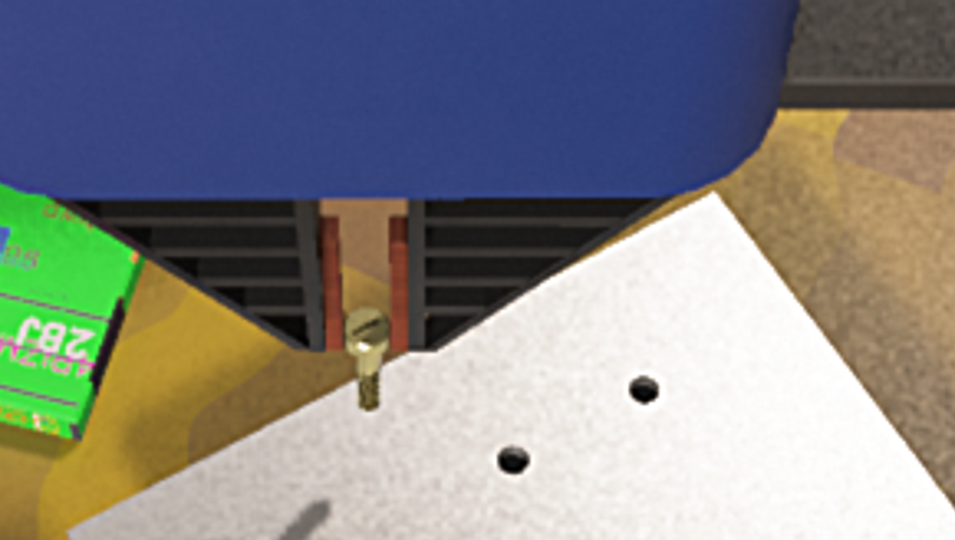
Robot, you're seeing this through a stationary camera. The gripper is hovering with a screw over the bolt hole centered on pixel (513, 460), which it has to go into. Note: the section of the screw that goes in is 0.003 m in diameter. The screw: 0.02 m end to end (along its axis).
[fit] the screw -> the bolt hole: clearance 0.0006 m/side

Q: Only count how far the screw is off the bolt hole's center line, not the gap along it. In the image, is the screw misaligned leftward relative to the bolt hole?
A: Yes
